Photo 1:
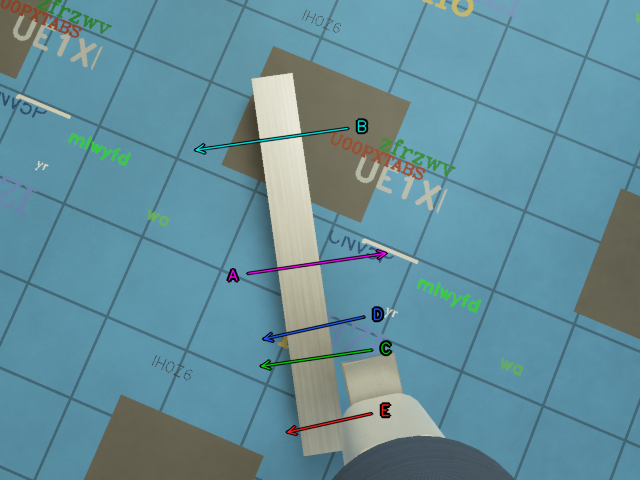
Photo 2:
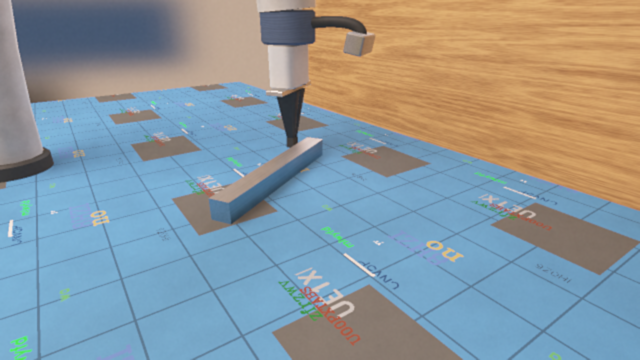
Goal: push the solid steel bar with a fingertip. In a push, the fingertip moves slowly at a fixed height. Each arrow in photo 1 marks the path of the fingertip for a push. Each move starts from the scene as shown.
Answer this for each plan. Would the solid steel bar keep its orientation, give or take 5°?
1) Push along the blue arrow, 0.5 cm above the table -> No.
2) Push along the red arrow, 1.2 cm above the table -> No.
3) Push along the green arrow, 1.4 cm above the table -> No.
